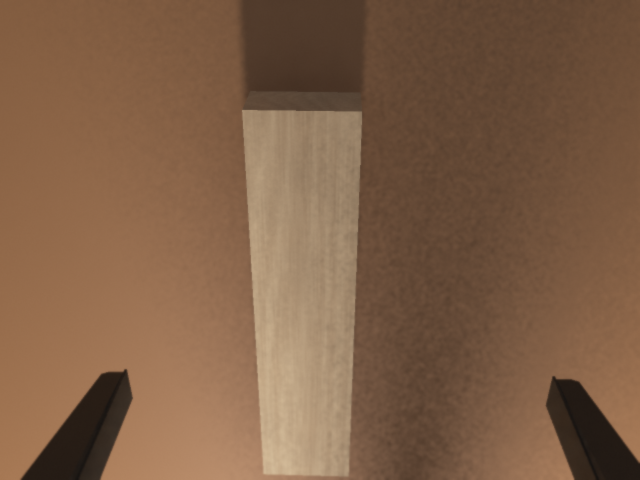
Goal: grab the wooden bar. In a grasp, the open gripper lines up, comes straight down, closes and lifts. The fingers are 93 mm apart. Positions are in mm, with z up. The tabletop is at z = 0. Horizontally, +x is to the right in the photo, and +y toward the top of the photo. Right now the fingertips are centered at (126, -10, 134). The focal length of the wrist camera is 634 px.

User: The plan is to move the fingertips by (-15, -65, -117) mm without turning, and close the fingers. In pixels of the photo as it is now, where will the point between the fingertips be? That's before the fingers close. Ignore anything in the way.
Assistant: (301, 312)

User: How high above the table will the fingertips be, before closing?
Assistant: 17 mm

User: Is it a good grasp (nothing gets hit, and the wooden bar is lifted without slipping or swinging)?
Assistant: Yes.

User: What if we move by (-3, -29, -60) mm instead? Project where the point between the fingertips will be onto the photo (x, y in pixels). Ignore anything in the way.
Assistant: (328, 326)

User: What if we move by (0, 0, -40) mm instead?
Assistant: (338, 286)

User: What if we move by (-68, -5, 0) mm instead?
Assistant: (38, 396)

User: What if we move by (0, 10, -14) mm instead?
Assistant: (338, 314)

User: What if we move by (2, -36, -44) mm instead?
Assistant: (342, 376)

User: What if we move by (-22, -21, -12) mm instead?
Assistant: (251, 412)

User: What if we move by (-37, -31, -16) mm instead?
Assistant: (197, 430)
